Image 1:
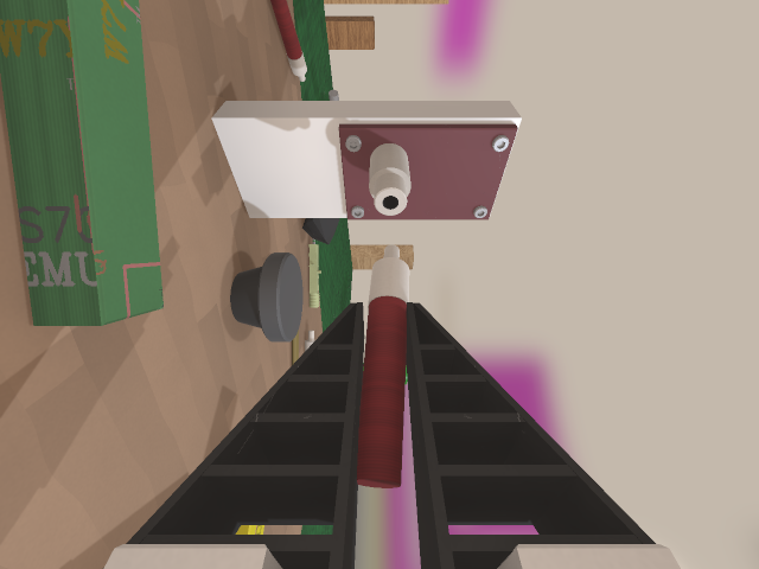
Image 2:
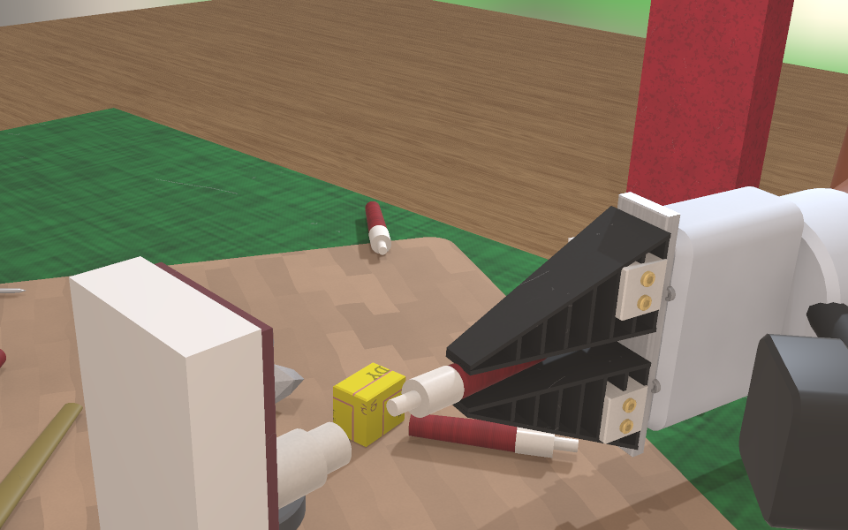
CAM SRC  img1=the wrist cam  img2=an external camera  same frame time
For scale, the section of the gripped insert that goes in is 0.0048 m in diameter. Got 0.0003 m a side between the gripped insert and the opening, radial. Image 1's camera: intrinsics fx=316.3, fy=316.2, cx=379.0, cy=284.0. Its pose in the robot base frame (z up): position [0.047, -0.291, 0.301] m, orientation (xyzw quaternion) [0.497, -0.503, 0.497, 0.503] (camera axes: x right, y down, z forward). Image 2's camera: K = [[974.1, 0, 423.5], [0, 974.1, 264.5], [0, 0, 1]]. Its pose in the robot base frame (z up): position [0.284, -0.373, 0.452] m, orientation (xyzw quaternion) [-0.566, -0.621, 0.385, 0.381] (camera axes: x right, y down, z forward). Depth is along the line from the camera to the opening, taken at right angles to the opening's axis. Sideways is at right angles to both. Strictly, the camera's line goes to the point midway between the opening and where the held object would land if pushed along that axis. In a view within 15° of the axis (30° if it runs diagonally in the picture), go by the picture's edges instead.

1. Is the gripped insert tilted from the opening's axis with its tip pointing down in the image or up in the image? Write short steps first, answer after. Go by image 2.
Tip at (392,408)
30 mm back along its center line: (466,377)
If it were straight, that would be at (466,371)
The difference has a component of 5.2 px down in the image
At about 3.41 px/mm, that's 5.2 / 3.41 = 1.5 mm
Its tail end leans asin(1.5 / 30) = 3° that way, so its tip points up in the image
Answer: up

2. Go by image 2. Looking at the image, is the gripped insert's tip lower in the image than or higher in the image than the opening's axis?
higher

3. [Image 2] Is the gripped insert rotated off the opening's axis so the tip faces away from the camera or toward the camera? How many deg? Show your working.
Tip at (392,408)
30 mm back along its center line: (466,377)
If it were straight, that would be at (466,371)
The difference has a component of 3.0 px away from the camera
At about 2.19 px/mm, that's 3.0 / 2.19 = 1.4 mm
Its tail end leans asin(1.4 / 30) = 3° that way, so its tip points toward the camera
Answer: 3° toward

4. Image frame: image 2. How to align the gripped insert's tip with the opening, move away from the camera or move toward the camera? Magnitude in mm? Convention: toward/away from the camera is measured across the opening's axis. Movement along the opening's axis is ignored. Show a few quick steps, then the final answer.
Image 2: tip at (392,408), opening at (337,442)
Image 1: tip at (392,250), opening at (390,202)
Let g be the gap along the axis, d the offset away from image 2's camera, and s the offset downward in image 2
s ≈ -1.8 mm
In image 2 it looks 17.4 mm out along the axis: 0.85 g - 0.53 d = 17.4
In image 1 it looks 14.6 mm out along the axis: 0.57 g + 0.58 d - 0.58 s = 14.6
Solving: g = 21.7 mm, d = 2.0 mm
Answer: 2.0 mm toward

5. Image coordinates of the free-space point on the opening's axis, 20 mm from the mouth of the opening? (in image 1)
(392,240)

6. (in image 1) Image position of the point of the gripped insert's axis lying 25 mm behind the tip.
(388,314)

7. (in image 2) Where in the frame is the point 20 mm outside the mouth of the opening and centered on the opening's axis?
(394,414)

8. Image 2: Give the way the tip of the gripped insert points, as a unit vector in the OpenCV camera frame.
[-0.71, 0.20, -0.68]

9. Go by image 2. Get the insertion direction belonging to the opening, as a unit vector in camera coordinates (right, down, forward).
[-0.71, 0.27, -0.65]

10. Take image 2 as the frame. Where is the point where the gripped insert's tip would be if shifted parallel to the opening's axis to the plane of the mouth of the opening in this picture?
(331,438)

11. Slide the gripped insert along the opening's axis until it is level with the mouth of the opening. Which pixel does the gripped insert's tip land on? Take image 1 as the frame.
(390,209)
